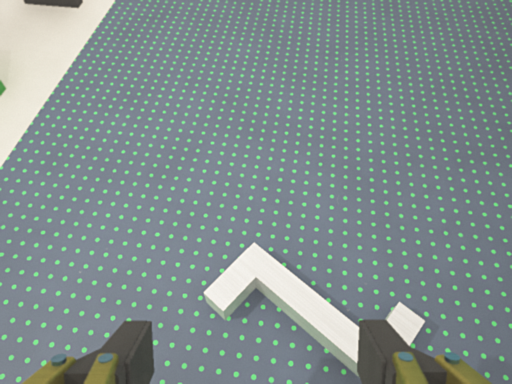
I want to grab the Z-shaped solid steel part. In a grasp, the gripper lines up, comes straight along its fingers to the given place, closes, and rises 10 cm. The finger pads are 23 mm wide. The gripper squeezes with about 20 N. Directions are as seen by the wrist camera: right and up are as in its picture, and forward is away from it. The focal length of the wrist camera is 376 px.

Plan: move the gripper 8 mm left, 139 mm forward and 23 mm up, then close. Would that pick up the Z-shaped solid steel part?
No

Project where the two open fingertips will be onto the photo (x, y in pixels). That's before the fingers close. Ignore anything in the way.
[191, 243] and [298, 242]
